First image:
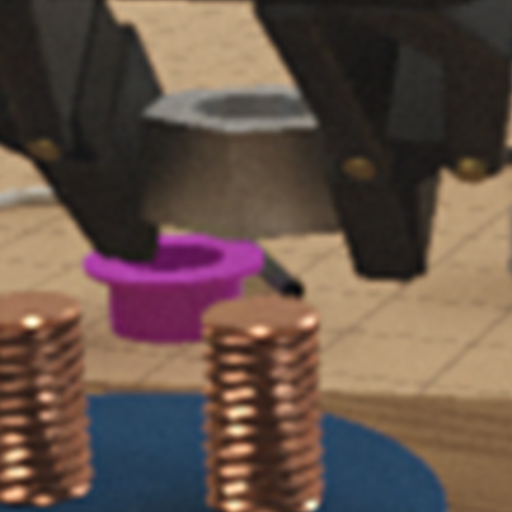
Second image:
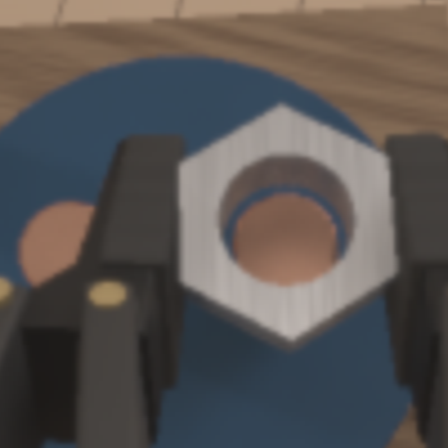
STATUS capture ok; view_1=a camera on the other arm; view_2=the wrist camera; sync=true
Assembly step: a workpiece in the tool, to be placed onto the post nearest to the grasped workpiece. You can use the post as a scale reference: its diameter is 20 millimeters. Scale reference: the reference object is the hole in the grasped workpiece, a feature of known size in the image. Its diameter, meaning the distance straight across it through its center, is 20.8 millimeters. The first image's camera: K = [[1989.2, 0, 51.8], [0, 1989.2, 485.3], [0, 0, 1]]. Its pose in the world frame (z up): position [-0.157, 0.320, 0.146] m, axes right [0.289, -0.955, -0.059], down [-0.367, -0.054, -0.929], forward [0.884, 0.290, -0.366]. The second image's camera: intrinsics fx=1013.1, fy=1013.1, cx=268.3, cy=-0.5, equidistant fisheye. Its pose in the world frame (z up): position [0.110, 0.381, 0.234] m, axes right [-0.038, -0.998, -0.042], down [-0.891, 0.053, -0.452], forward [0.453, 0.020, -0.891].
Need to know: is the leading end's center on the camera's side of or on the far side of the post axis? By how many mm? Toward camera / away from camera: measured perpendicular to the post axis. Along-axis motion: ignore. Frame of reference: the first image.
camera's side, 4 mm
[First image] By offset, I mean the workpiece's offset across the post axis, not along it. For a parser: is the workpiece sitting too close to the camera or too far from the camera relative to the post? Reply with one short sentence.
It is too close to the camera.
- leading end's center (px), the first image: (253, 212)
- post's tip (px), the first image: (260, 312)
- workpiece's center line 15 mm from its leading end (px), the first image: (255, 119)
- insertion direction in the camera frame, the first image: [0.06, 0.93, 0.37]
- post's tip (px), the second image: (285, 243)
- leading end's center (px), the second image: (284, 244)
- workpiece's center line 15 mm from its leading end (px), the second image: (286, 221)
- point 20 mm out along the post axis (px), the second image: (282, 216)
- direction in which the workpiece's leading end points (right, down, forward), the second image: [0.00, 0.45, 0.89]
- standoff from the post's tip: 18 mm
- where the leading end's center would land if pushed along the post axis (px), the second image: (287, 265)
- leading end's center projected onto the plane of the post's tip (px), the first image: (256, 320)
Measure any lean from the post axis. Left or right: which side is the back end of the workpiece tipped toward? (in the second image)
Right
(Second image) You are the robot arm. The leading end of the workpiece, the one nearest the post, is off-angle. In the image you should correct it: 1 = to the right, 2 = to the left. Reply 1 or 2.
1
